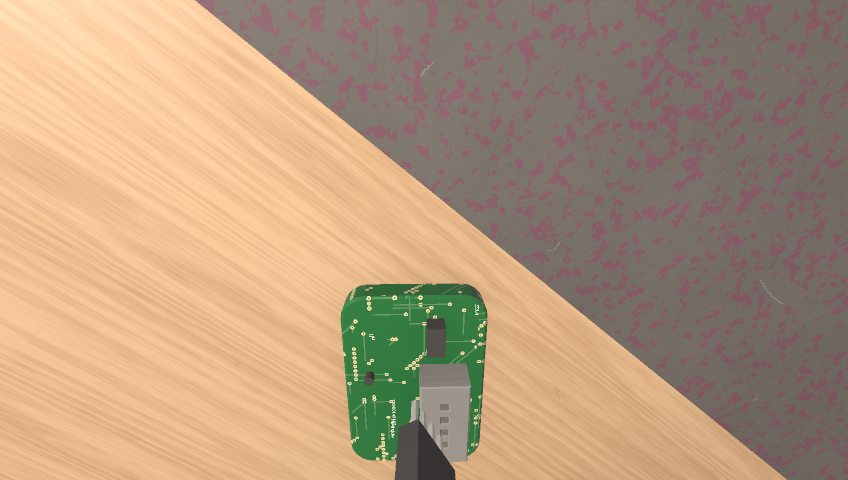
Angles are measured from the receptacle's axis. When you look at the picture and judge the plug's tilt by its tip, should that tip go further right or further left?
The tip should go further left.
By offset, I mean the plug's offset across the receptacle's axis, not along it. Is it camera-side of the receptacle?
Yes.
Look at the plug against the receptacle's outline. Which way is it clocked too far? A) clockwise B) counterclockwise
B
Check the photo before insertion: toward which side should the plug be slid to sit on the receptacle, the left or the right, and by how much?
The right, 5 mm
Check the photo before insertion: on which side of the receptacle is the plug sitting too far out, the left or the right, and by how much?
The left, 5 mm
